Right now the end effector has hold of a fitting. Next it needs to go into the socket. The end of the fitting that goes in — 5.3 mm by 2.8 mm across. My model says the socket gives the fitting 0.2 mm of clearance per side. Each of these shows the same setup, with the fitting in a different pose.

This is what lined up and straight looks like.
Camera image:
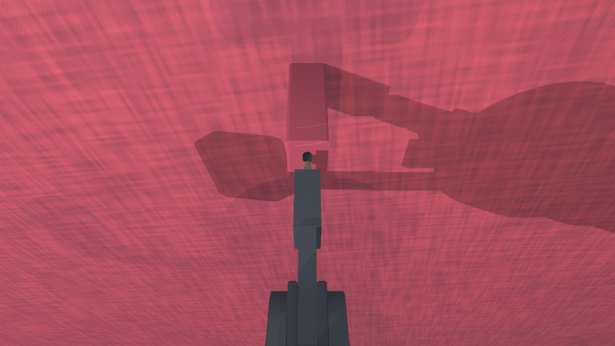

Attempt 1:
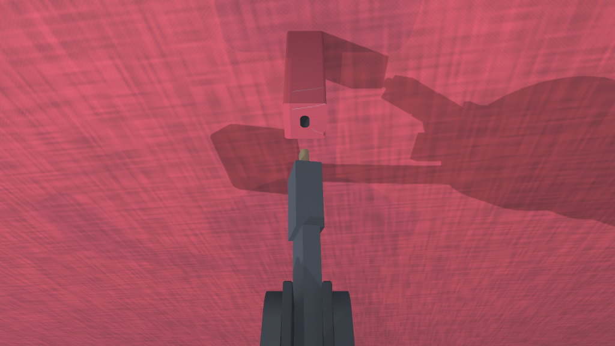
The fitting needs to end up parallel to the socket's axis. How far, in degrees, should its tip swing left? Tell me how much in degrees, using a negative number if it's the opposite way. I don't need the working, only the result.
-1.4

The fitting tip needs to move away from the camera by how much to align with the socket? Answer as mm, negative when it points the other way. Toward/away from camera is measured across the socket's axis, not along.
-1
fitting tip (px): [303, 152]
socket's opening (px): [304, 121]
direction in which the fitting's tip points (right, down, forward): [-0.02, -0.88, 0.48]
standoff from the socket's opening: 13 mm
